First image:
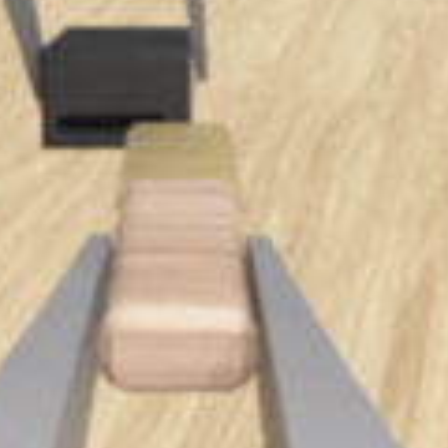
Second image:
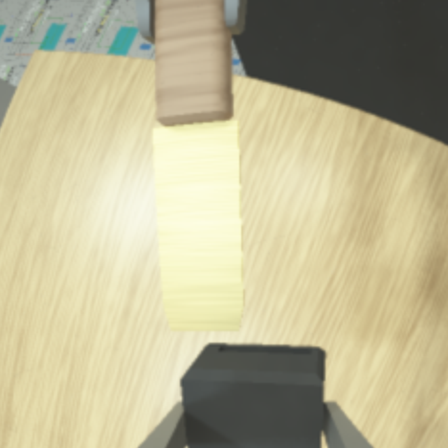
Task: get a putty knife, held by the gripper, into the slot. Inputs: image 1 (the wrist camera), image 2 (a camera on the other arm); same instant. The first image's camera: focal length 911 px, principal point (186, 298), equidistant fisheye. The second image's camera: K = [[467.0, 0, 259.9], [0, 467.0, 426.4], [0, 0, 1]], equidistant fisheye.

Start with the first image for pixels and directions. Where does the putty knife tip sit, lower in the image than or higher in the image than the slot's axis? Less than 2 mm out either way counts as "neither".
neither

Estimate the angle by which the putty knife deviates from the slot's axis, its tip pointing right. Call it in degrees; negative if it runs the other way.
0

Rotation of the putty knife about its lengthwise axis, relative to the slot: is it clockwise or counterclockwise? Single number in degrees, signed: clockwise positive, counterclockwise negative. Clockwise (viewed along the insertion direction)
0

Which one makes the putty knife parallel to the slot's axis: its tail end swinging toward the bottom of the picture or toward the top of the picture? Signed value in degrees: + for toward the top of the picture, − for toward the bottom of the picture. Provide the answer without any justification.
2

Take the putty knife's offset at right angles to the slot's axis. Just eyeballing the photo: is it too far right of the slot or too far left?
It's too far right.

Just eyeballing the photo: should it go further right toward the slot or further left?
It should go further left.

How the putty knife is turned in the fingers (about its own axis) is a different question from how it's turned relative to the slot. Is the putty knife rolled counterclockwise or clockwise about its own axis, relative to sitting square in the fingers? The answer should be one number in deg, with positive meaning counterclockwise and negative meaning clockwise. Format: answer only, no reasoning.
0
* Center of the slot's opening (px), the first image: (109, 123)
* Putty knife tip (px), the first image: (179, 124)
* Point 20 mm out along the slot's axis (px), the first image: (102, 141)
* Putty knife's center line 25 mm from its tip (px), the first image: (179, 152)
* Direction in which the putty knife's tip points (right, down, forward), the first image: [-0.01, -0.43, 0.90]
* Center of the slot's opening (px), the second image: (264, 349)
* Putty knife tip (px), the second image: (204, 331)
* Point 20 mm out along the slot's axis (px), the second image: (263, 284)
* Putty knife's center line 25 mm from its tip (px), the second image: (199, 248)
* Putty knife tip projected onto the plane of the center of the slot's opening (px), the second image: (205, 349)
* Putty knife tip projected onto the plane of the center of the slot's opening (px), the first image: (179, 119)
